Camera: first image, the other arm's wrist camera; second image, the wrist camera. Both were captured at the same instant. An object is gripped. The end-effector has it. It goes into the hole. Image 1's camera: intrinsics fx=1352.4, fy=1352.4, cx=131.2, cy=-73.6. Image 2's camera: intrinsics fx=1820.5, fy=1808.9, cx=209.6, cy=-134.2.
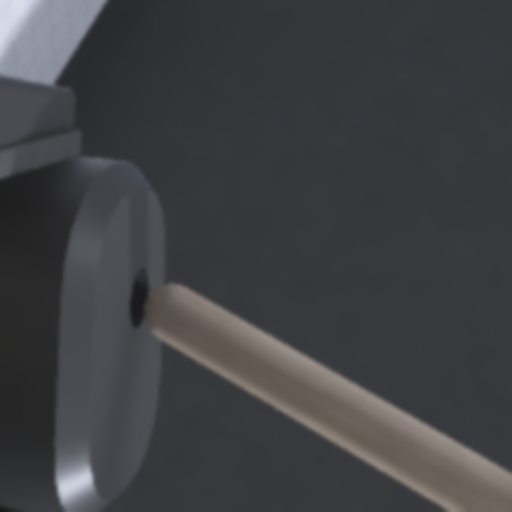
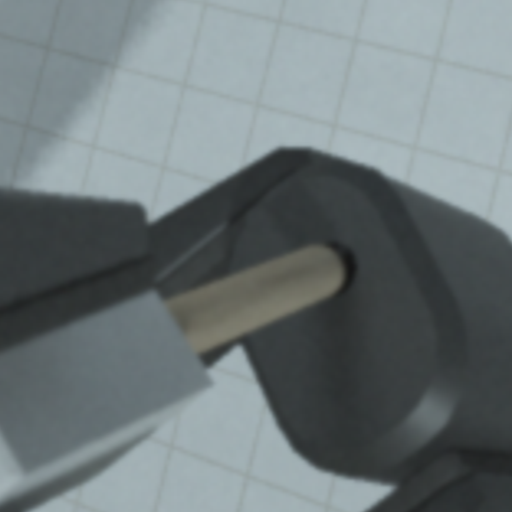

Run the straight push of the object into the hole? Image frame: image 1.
Not yet. Tilt the object's rear end 21° toward the top of the picture, pivoting on its tip. Then slide it straight in.
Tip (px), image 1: (149, 299)
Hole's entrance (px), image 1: (139, 298)
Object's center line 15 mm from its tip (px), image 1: (315, 396)
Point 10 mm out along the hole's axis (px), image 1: (260, 314)
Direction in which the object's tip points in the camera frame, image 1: [-0.83, -0.37, 0.42]
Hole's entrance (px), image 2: (333, 269)
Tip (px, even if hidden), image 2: (328, 267)
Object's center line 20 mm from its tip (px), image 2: (218, 312)
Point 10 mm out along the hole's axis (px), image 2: (270, 247)
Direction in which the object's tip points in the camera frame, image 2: [0.47, 0.03, 0.88]
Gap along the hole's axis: 0.0009 m
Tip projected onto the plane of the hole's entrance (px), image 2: (333, 269)
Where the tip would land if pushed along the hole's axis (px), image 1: (139, 298)

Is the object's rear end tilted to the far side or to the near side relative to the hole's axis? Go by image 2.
Near side

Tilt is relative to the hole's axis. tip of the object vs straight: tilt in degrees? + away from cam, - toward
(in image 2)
+12°
